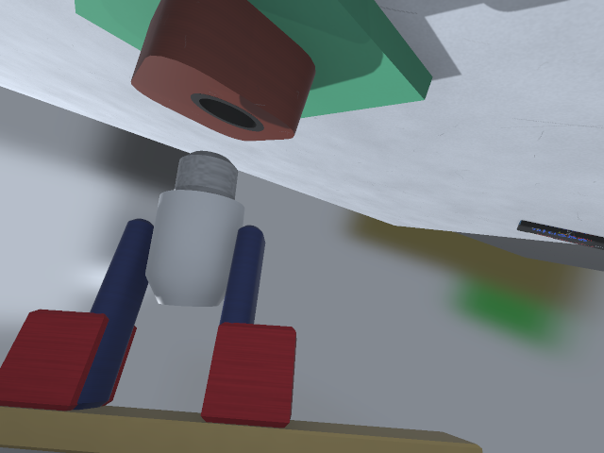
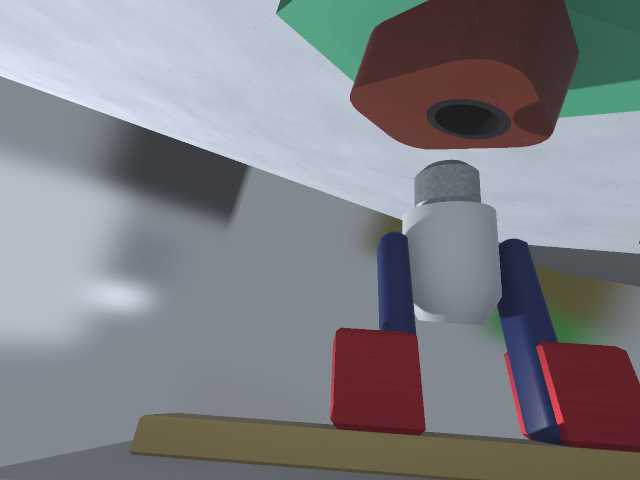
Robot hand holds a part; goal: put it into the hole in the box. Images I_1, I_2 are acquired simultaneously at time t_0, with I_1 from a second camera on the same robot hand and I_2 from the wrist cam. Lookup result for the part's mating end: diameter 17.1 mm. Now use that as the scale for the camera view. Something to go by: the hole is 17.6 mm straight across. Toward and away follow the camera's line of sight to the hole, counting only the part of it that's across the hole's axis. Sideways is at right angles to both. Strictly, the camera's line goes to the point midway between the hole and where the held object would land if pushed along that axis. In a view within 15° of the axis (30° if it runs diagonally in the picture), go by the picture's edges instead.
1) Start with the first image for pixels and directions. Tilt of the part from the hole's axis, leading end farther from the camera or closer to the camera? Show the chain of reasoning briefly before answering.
If it were straight, the part would be seen about 84° from end-on
It's seen about 67° from end-on
Its back end leans 84 - 67 = 17° closer to the camera, so its leading end points farther from the camera
So: Farther
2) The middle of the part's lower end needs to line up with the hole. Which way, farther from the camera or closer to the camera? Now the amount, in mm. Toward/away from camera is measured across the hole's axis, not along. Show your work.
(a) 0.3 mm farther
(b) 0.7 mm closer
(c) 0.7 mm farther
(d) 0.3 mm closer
The first image: leading end at (210, 160), hole at (228, 114)
The second image: leading end at (445, 169), hole at (466, 121)
Let g be the gap along the axis, d the offset away from the first image's camera, and s the offset to the right in the first image
s ≈ -0.7 mm
In the first image it looks 14.6 mm out along the axis: 0.97 g + 0.25 d = 14.6
In the second image it looks -1.0 mm across the axis (right is positive): -0.63 d + 0.77 s = -1.0
Solving: g = 14.9 mm, d = 0.7 mm
So: b
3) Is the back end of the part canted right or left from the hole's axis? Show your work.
Leading end at (210, 160)
30 mm back along its center line: (196, 258)
If it were straight, that would be at (179, 252)
The difference has a component of 16.8 px right
At about 3.61 px/mm, that's 16.8 / 3.61 = 4.7 mm
Its back end leans asin(4.7 / 30) = 9° that way, so its leading end points left
So: Right
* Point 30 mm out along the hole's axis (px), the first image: (197, 207)
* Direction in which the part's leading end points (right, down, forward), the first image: [0.06, -0.97, 0.22]
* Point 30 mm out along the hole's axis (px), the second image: (431, 220)
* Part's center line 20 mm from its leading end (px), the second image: (447, 237)
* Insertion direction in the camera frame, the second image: [0.32, -0.95, -0.01]
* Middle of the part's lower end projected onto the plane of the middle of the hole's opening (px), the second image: (462, 120)
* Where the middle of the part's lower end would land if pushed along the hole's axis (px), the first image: (226, 113)
